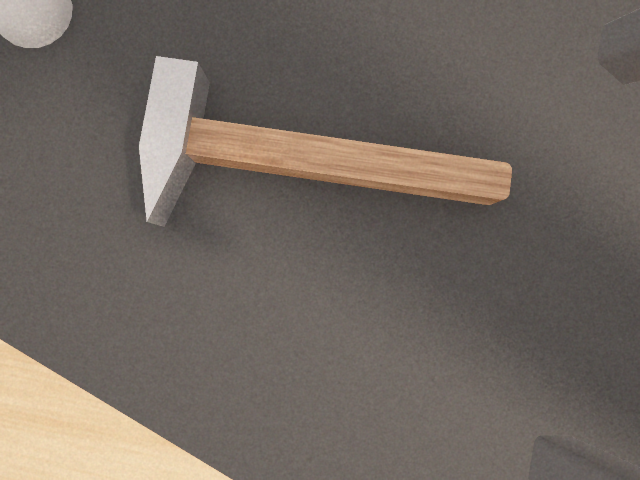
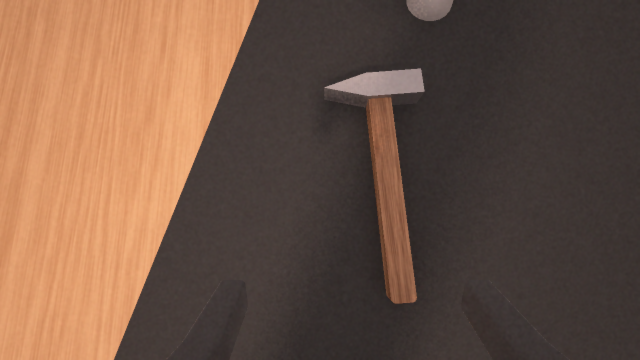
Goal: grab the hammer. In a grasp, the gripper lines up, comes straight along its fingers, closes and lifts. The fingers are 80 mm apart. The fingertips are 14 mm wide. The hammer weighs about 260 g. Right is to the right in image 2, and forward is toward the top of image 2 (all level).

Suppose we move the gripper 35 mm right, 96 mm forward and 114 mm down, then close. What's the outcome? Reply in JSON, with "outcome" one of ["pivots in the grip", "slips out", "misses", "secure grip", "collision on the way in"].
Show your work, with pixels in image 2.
Open fingertips: (332, 144) and (427, 143)
Their height above the table: 9 mm
Way in: clear.
The fingers overlap it by 12 mm from their tips.
Width at the pads: 18 mm
Once gripped, the pads press on it head-on.
Weight: about 260 g
Center of mass: (381, 101)
The pads can hold that.
Answer: {"outcome": "secure grip"}
